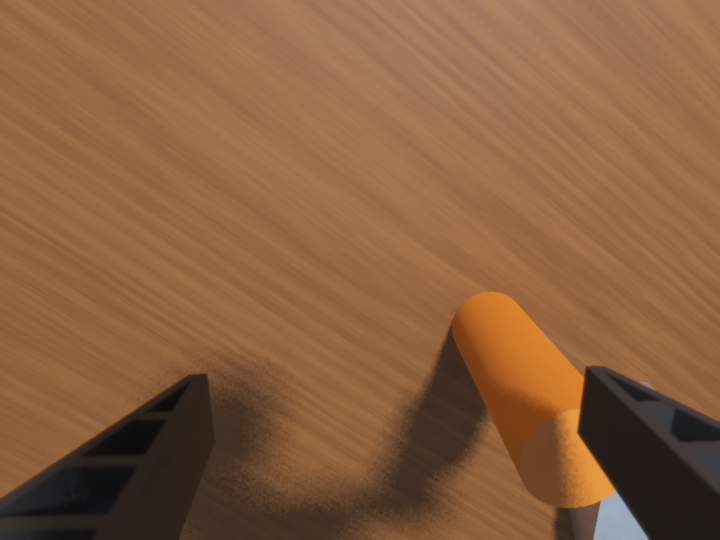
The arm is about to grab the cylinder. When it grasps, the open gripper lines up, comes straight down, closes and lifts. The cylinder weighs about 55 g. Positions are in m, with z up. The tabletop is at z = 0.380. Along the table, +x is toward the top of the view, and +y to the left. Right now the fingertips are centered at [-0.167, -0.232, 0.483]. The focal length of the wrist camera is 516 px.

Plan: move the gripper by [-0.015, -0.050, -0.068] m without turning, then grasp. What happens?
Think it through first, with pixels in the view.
Open fingertips: [409, 334] and [630, 329]
Their height above the table: 0.034 m
Way in: clear.
The fingers overlap it by 0.052 m from their tips.
Width at the pads: 0.029 m
Once gripped, the pads press on it about 15° from head-on.
Weight: about 55 g
Center of mass: [521, 376], 0.011 m horizontally from the middle of where it's gripped
The pads can hold that.
Answer: It's held firmly, and lifts cleanly.
